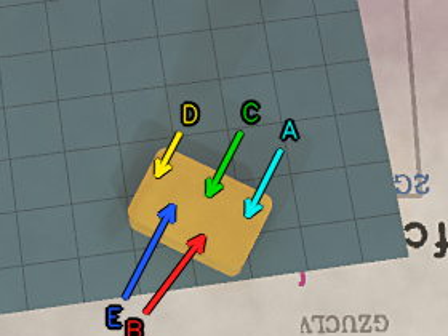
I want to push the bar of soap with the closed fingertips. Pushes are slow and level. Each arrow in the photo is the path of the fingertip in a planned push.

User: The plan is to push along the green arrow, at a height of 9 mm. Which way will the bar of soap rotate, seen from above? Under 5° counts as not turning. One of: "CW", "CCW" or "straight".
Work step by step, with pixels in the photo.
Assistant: The push goes from (240, 133) to (208, 194).
In the photo, it goes mostly down.
The center of mass is at (199, 212).
The push's line passes through the center of mass.
Pushing down, through the center of mass, slides it with almost no turn.
Answer: straight
